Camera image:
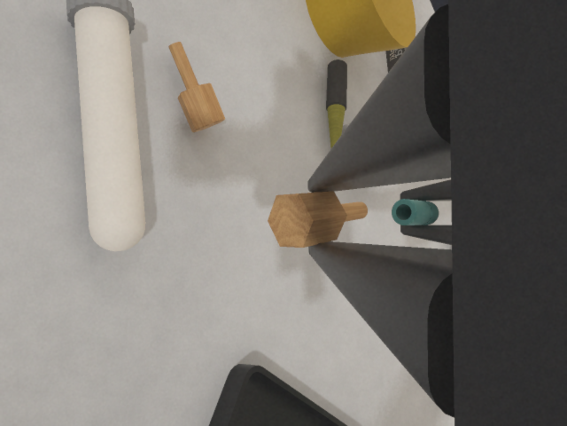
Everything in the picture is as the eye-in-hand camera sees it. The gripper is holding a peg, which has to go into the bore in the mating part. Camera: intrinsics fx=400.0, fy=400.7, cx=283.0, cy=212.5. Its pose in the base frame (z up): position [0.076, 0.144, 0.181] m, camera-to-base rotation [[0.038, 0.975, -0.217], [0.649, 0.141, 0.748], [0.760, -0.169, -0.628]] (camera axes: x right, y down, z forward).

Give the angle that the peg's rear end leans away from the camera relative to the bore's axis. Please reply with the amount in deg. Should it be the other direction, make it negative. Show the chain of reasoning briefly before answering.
Leading end at [360, 210]
30 mm back along its center line: [301, 219]
If it were straight, that would be at [307, 208]
The difference has a component of 5.7 px away from the camera
At about 3.01 px/mm, that's 5.7 / 3.01 = 1.9 mm
Its rear end leans asin(1.9 / 30) = 4° that way, so its leading end points toward the camera
So: +4

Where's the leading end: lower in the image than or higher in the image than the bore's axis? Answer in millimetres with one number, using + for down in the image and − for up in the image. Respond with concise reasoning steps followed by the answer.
Leading end at [360, 210], bore at [403, 212]
Gap along the axis ≈ 26.8 mm
Pushed straight in, it lands at [393, 211]
Its miss has a component of 0.1 px up in the image
Scale that way ≈ 2.67 px/mm
Offset = 0.1 / 2.67 = 0.0 mm
So: 0.0

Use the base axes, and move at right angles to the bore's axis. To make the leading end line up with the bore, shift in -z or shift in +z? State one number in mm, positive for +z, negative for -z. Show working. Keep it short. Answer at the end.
Move down in the image ≈ 0.0 mm, along [0.97, 0.13, -0.21]
Move away from the camera ≈ -3.8 mm, along [-0.21, -0.04, -0.98]
z: 0.0 × -0.21 + -3.8 × -0.98 = 3.7 mm
So: +3.7

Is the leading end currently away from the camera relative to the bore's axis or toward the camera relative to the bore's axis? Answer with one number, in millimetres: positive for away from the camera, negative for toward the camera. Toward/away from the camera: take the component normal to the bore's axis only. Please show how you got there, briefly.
Leading end at [360, 210], bore at [403, 212]
Gap along the axis ≈ 26.8 mm
Pushed straight in, it lands at [393, 211]
Its miss has a component of 9.8 px away from the camera
Scale that way ≈ 2.56 px/mm
Offset = 9.8 / 2.56 = 3.8 mm
So: +3.8

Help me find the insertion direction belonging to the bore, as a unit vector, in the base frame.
[-0.13, 0.99, -0.02]

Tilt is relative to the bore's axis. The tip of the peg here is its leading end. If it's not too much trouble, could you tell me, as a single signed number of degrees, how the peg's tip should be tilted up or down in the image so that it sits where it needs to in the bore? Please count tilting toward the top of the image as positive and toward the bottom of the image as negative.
-6°

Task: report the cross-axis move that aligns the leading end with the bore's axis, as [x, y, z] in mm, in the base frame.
[0.8, 0.2, 3.7]

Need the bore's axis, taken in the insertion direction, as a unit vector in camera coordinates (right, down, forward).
[0.62, 0.01, 0.78]

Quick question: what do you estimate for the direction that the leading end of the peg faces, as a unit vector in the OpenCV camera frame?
[0.67, -0.08, 0.73]

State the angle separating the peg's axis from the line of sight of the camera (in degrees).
32°
